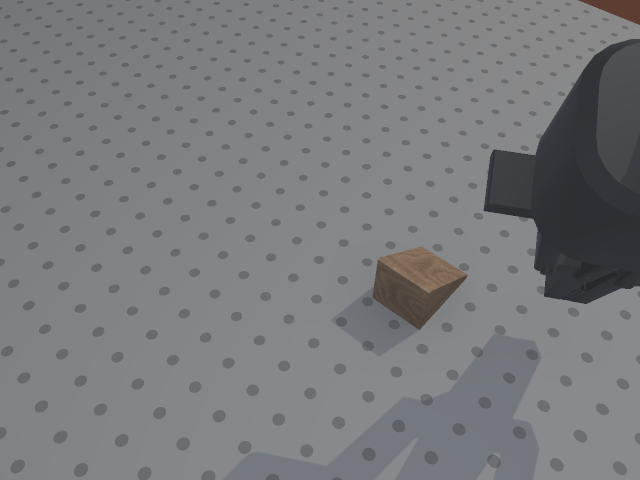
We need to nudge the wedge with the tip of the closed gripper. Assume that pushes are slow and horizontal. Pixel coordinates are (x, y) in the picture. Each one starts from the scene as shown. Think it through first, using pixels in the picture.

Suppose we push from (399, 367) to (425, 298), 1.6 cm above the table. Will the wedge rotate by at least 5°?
Center of mass: (416, 282)
Looking along the push, its line passes 0.7 cm right of the center of mass.
Pushing on the right turns it counterclockwise.
Answer: Yes

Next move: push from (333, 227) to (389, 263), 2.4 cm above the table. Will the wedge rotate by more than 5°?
Center of mass: (416, 282)
Looking along the push, its line passes 0.9 cm right of the center of mass.
Pushing on the right turns it counterclockwise.
Answer: Yes.
